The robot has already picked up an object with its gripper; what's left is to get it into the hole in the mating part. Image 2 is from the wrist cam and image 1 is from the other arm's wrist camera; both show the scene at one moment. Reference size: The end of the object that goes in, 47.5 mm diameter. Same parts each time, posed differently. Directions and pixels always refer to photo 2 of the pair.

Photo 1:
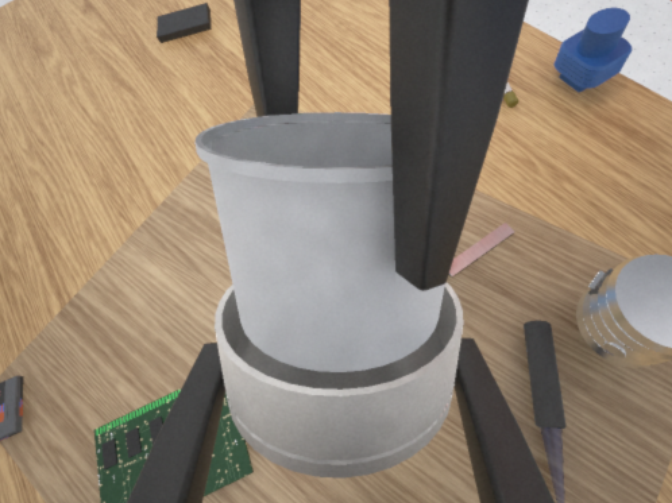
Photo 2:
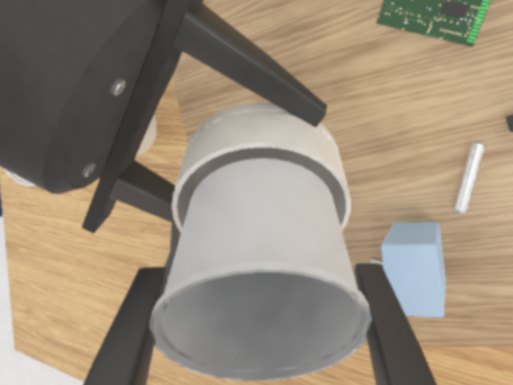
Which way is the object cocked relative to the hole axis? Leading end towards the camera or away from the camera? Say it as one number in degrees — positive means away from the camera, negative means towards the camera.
0
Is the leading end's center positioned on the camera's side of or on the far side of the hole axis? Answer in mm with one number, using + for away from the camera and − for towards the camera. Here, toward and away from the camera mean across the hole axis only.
0
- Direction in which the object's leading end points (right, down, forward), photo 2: [-0.05, -0.62, 0.78]

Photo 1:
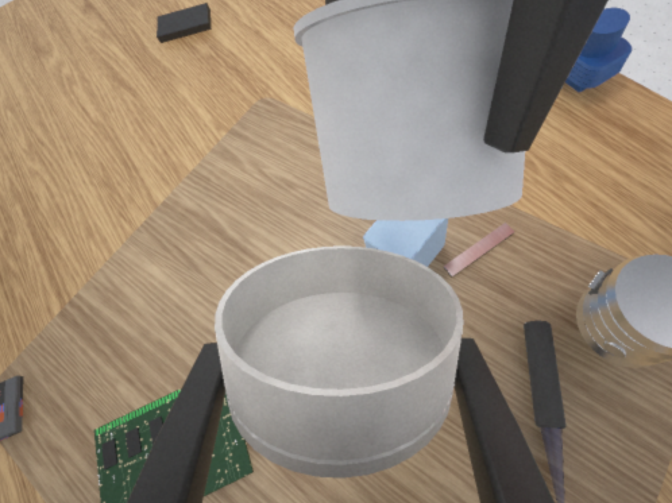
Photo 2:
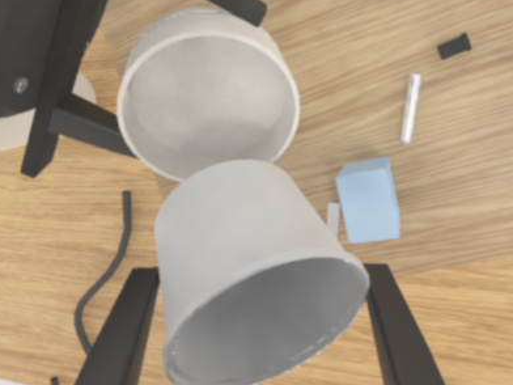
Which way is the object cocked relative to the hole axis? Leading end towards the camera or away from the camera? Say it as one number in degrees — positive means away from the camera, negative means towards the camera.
0
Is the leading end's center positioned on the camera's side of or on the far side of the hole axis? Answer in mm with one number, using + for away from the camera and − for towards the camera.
25
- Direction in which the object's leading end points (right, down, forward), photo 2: [-0.39, -0.57, 0.72]
